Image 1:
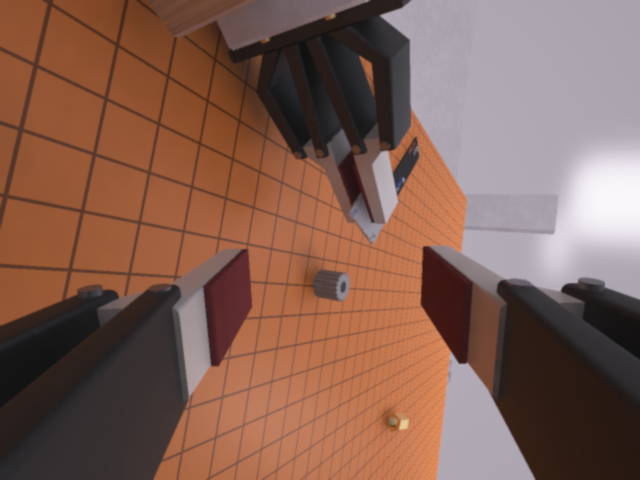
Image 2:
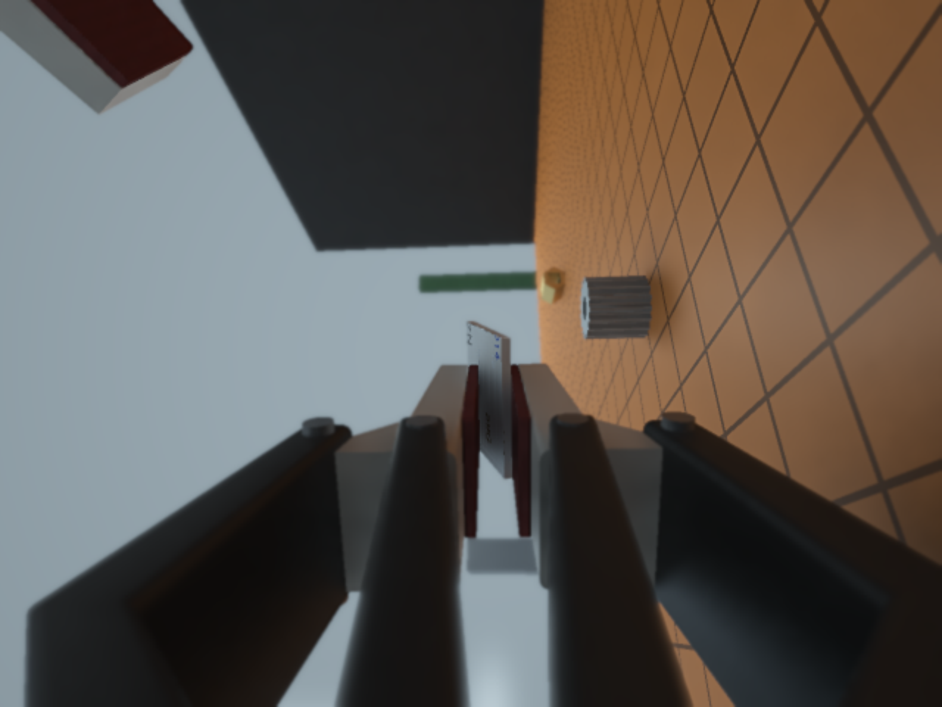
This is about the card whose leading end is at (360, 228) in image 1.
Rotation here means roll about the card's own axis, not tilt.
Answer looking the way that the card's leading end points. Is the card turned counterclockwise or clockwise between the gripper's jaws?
clockwise
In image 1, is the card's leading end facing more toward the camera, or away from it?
toward
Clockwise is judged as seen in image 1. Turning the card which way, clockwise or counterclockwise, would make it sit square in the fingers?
clockwise
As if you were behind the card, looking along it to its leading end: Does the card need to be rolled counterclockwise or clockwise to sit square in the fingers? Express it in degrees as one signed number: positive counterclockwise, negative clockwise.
20
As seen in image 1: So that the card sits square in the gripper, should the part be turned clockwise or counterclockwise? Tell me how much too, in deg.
clockwise, 20 deg
